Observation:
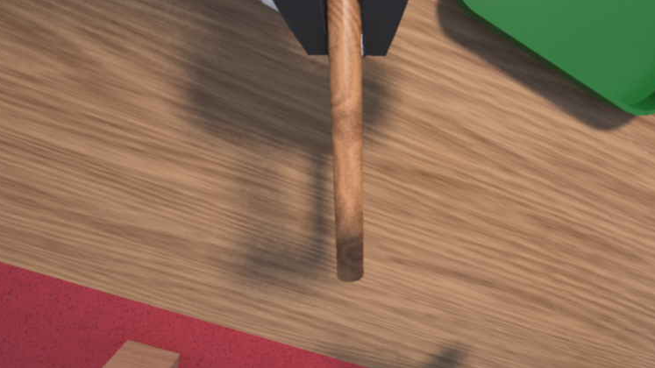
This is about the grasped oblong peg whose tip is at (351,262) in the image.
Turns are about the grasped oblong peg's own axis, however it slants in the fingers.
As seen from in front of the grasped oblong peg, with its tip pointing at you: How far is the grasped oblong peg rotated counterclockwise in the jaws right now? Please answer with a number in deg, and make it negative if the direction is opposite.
-4.1
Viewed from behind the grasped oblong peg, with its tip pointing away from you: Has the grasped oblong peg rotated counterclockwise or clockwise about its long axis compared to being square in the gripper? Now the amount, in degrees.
4.1° counterclockwise
